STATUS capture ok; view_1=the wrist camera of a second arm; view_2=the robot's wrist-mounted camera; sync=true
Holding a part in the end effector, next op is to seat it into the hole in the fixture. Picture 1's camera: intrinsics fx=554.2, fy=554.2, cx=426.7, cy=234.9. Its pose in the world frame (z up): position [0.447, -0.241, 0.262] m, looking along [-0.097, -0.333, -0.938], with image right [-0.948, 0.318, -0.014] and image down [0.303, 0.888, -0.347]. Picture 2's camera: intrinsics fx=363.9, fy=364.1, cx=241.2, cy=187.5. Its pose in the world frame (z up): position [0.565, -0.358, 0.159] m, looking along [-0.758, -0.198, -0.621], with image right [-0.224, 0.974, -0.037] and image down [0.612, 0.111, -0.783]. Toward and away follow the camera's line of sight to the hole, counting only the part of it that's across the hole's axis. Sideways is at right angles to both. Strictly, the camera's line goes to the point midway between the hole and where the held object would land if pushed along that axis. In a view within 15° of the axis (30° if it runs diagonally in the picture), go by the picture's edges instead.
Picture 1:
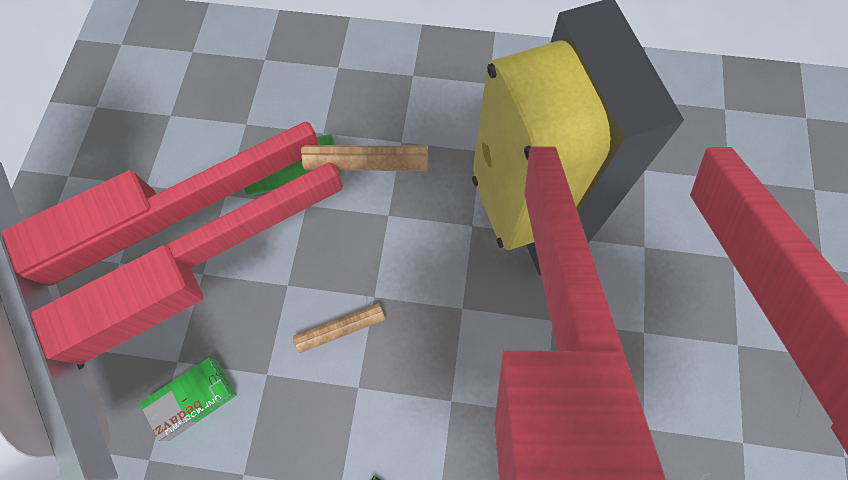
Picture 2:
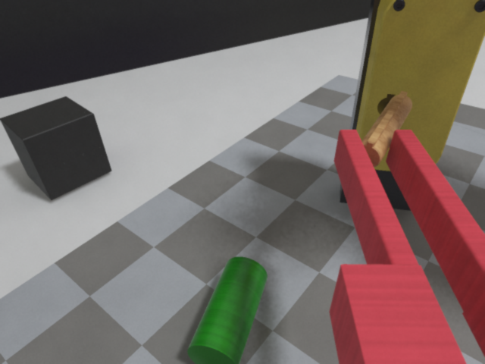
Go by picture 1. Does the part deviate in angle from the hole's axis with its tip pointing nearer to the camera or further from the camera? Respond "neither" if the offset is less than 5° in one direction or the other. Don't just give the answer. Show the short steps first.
If it were straight, the part would be seen about 82° from end-on
It's seen about 92° from end-on
Its rear end leans 92 - 82 = 10° further from the camera, so its tip points nearer to the camera
Answer: Nearer
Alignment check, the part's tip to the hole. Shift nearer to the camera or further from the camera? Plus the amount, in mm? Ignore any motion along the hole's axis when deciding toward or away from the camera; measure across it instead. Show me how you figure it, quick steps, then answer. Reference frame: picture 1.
Picture 1: tip at (427, 158), hole at (486, 154)
Picture 2: tip at (400, 104), hole at (388, 107)
Let g be the gap along the axis, d the offset away from picture 1's camera, and s the offset downward in picture 1
s ≈ -4.9 mm
In picture 1 it looks 19.6 mm out along the axis: 0.97 g + 0.24 d = 19.6
In picture 2 it looks 4.7 mm across the axis (right is positive): -0.73 d + 0.69 s = 4.7
Solving: g = 22.9 mm, d = -11.1 mm
Answer: Further, 11.1 mm
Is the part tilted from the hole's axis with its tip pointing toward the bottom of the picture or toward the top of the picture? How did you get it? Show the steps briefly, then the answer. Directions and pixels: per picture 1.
Tip at (427, 158)
30 mm back along its center line: (341, 157)
If it were straight, that would be at (344, 183)
The difference has a component of 26.2 px toward the top of the picture
At about 2.95 px/mm, that's 26.2 / 2.95 = 8.9 mm
Its rear end leans asin(8.9 / 30) = 17° that way, so its tip points toward the bottom of the picture
Answer: Down
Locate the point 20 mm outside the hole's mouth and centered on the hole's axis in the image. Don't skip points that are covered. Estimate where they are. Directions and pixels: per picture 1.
(435, 170)
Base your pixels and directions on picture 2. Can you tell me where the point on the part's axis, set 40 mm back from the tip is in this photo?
(369, 153)
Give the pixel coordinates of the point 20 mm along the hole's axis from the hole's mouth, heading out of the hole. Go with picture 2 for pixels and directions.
(392, 127)
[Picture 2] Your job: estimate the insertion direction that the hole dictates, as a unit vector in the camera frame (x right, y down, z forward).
[0.22, -0.61, 0.76]
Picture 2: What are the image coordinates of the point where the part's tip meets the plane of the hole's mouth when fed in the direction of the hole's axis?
(395, 82)
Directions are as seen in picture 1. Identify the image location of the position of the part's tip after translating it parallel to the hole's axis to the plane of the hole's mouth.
(490, 139)
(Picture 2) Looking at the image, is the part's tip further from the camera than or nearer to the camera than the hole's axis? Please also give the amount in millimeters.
Nearer, 11.1 mm
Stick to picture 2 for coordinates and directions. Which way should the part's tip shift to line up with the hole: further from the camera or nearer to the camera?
Further
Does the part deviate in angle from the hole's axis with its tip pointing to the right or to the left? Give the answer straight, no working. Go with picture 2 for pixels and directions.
Right
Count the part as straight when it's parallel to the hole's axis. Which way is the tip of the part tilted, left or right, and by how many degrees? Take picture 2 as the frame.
Right, 18 degrees
